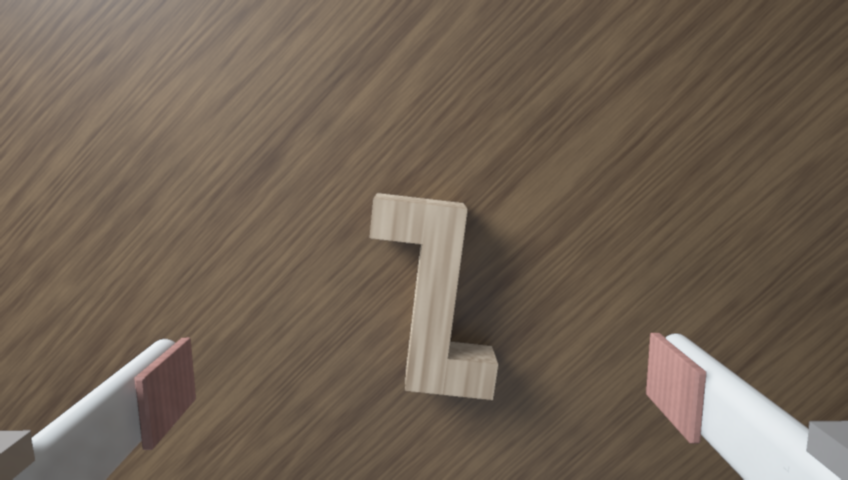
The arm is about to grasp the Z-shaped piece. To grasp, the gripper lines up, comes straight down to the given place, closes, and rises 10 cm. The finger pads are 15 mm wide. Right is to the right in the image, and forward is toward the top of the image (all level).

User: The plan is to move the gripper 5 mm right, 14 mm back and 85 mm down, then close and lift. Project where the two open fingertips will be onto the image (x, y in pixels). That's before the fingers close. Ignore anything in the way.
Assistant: (299, 310) and (565, 307)

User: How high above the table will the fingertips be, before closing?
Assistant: 28 mm

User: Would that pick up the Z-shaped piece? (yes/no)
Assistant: no
